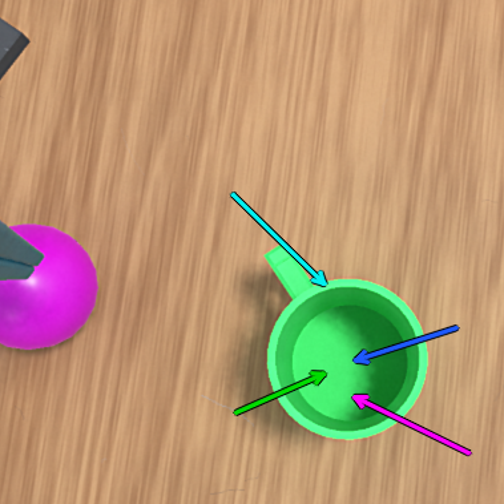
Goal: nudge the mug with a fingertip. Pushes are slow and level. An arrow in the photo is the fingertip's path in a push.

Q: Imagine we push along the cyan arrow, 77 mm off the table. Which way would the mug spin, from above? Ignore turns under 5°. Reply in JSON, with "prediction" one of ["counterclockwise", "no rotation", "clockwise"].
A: {"prediction": "clockwise"}
